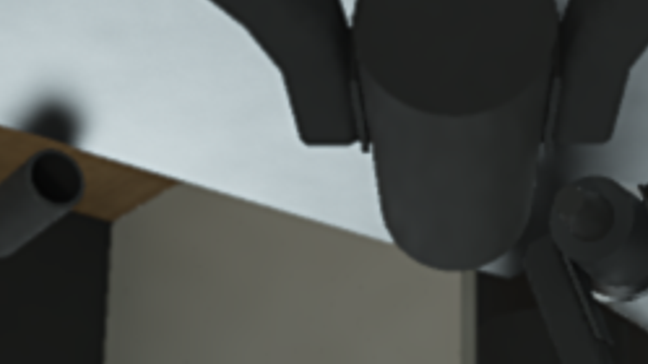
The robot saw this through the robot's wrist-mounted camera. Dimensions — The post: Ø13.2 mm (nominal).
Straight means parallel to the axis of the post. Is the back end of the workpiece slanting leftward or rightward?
It slants rightward.
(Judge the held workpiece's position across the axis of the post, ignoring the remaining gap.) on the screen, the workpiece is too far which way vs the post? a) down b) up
a
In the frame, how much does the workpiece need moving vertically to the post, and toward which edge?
6.4 mm, toward the top edge
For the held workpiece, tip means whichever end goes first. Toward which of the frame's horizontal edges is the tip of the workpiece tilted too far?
Toward the bottom edge
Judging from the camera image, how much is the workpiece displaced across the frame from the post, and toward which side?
4.3 mm toward the left
